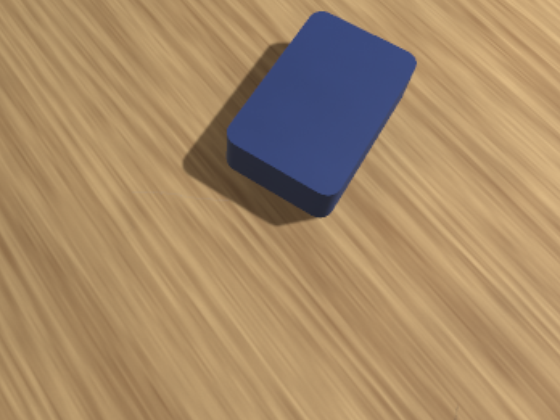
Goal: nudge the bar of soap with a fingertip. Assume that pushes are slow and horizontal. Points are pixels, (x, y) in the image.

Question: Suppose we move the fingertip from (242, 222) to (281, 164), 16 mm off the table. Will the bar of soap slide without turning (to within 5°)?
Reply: Yes.
